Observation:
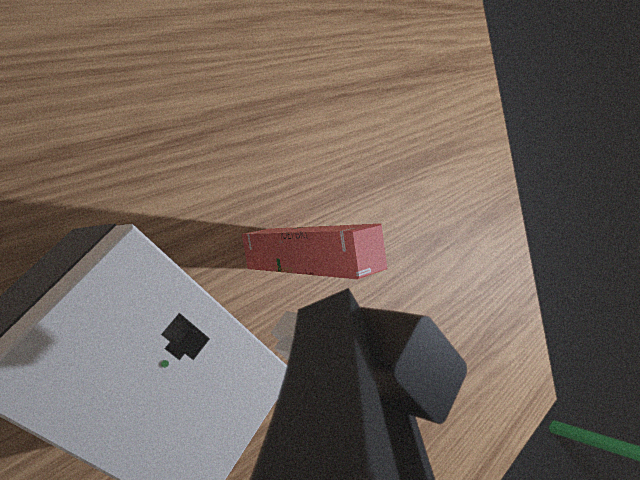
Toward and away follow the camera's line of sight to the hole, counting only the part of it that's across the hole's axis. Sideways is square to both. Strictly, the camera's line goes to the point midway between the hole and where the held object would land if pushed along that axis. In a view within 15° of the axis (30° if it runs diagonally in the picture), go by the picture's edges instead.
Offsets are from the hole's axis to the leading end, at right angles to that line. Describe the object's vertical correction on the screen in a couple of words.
Move it down
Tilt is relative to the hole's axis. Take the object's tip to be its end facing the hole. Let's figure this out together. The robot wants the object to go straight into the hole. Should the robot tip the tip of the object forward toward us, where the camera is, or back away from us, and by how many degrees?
Forward toward us, 3.0 degrees.
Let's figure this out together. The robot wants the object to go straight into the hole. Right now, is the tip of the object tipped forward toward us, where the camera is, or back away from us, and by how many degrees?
Back away from us, 3.0 degrees.
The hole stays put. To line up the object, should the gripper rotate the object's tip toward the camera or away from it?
Rotate the tip 3.0° toward the camera.
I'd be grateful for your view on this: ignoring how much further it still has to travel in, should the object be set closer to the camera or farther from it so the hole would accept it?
closer
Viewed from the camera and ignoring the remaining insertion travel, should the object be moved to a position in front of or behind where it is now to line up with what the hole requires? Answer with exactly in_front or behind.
in_front
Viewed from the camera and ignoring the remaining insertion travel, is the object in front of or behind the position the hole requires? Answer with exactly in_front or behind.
behind
